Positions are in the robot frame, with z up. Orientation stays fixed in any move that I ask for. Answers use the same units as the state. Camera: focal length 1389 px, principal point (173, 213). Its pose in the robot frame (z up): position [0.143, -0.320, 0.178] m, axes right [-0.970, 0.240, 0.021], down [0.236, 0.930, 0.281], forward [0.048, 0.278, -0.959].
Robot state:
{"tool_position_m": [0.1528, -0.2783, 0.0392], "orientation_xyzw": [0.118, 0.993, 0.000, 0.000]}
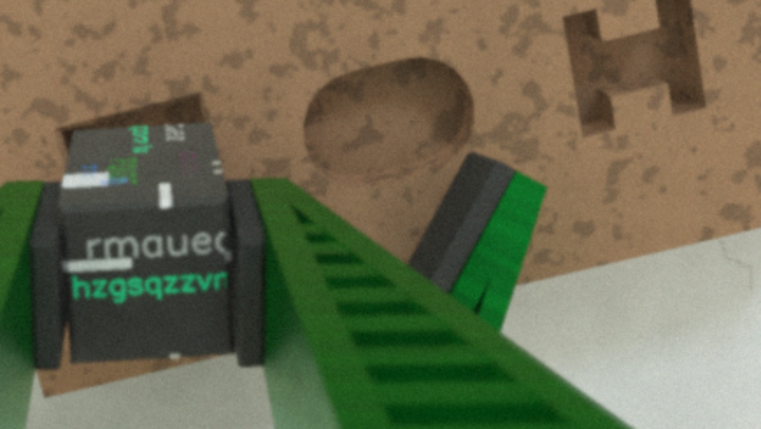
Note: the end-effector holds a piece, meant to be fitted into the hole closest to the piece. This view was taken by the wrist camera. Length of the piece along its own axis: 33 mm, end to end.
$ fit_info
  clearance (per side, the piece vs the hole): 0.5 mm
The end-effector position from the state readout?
[0.1528, -0.2783, 0.0392]
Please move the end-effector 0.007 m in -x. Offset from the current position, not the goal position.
[-0.0070, 0.0000, 0.0000]
